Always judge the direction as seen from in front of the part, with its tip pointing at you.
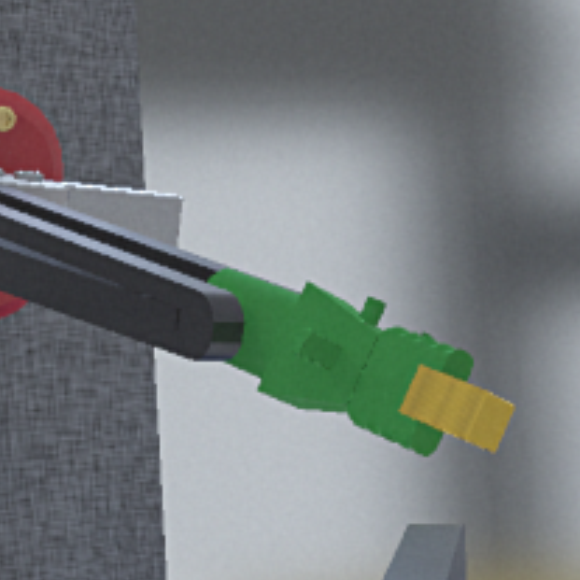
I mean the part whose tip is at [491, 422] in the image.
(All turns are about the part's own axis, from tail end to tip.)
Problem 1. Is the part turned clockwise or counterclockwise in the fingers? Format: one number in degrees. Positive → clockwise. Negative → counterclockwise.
20

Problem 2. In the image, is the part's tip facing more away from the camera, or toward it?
Toward
